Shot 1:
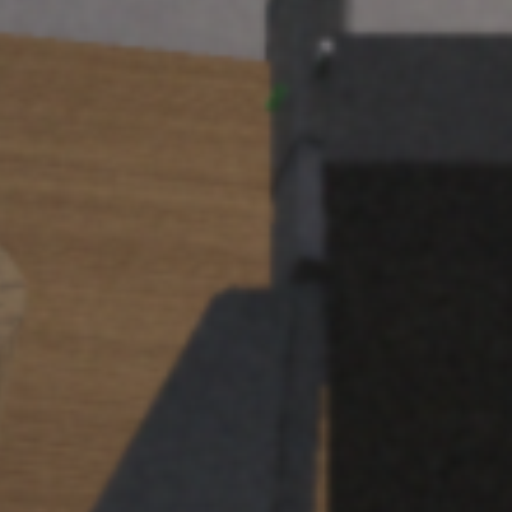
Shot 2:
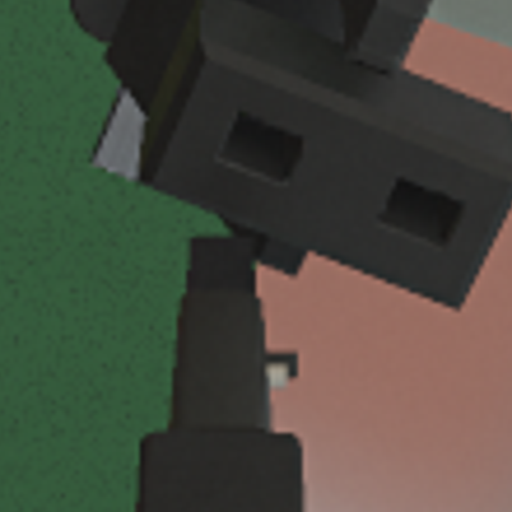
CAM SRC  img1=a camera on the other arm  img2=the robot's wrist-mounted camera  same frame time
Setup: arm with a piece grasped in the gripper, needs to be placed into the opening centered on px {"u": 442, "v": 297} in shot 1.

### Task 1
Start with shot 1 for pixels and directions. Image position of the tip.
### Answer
(308, 282)
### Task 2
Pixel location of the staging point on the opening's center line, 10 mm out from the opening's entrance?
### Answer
(442, 213)
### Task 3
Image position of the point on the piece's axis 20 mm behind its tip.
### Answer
(309, 117)
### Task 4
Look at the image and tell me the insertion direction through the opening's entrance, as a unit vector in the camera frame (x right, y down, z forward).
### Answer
[0.00, 0.46, -0.89]
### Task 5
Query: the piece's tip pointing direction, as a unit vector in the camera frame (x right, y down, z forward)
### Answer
[0.05, 0.49, -0.87]
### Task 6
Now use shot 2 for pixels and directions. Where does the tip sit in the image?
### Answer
(220, 251)
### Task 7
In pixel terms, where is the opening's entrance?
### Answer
(261, 149)
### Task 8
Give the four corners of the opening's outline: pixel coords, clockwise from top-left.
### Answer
(238, 113), (304, 140), (284, 184), (218, 158)
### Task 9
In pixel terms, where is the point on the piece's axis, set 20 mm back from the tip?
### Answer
(220, 361)
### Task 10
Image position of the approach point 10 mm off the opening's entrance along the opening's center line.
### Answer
(261, 192)
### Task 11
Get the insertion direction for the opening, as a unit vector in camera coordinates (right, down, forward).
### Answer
[-0.01, -0.38, 0.93]
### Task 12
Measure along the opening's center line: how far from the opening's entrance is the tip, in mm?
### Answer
1 mm
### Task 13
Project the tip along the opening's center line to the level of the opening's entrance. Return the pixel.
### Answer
(221, 245)
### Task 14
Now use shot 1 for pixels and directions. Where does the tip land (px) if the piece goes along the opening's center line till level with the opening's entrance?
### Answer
(307, 293)
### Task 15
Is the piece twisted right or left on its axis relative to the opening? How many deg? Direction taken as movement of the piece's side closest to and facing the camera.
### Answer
22 deg right
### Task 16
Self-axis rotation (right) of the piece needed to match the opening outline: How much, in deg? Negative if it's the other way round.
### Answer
-22
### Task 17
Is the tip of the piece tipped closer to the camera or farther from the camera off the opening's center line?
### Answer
farther
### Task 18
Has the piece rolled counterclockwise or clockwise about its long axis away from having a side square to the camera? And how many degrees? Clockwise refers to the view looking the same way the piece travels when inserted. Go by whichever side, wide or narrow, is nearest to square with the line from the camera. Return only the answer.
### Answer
21 deg counterclockwise
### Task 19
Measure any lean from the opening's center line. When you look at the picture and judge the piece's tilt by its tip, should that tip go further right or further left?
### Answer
The tip should go further left.
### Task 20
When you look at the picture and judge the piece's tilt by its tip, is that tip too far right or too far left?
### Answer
The tip is too far right.
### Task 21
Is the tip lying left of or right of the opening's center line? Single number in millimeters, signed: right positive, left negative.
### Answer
-9
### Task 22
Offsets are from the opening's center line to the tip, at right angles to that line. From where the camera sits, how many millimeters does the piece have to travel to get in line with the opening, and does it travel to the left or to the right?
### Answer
9 mm, to the right
